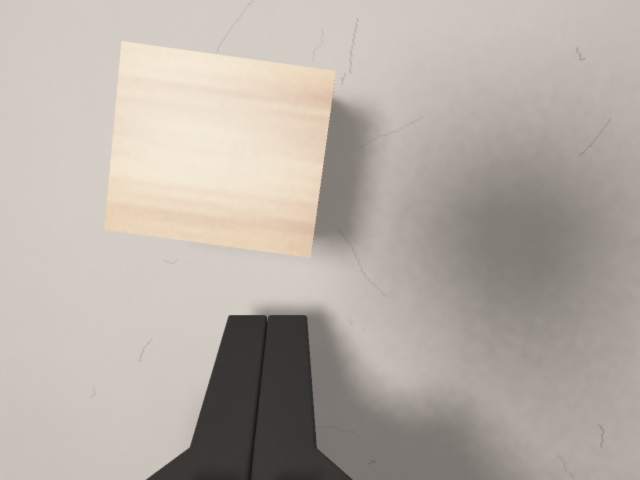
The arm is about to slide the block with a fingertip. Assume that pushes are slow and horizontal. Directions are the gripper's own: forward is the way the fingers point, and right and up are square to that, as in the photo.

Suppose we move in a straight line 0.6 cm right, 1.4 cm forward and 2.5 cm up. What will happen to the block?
It slides, and turns counterclockwise by about 25° (seen from above).

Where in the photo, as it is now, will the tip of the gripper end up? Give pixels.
[300, 212]

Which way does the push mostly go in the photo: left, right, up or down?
up

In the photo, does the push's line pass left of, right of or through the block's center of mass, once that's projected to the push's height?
Right of it
